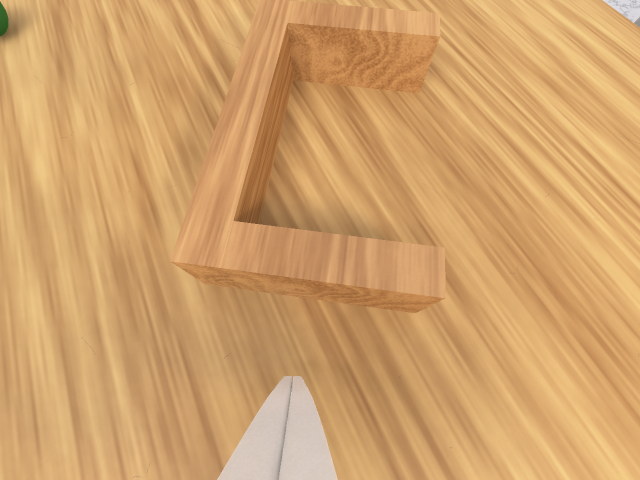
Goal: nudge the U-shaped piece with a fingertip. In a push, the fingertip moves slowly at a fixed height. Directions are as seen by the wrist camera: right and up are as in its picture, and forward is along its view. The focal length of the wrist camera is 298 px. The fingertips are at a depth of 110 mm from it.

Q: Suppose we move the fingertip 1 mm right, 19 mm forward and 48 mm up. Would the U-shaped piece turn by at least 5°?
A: No
